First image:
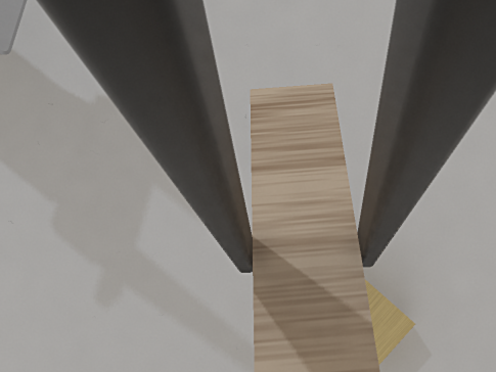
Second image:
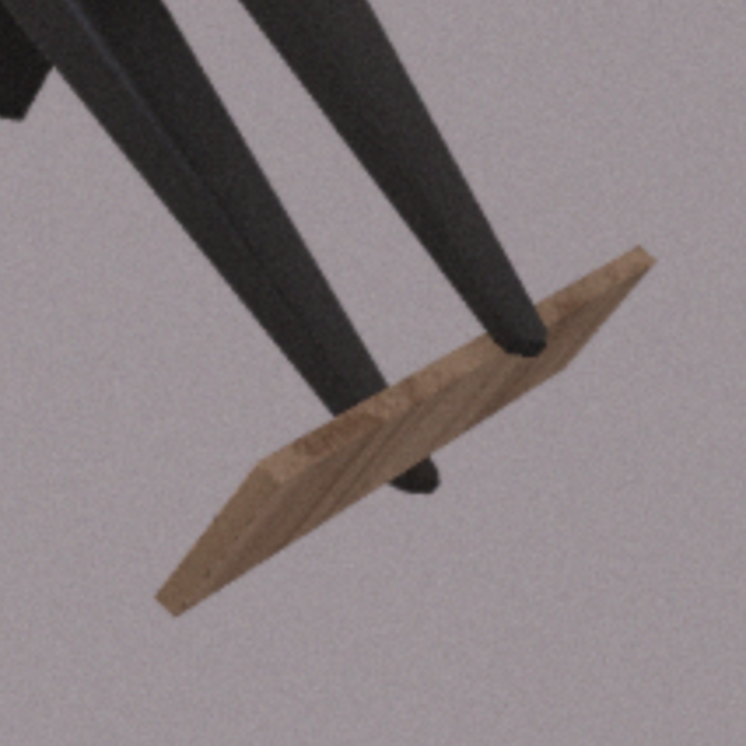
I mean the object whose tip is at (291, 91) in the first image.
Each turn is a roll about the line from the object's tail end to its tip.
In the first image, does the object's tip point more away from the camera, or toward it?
away
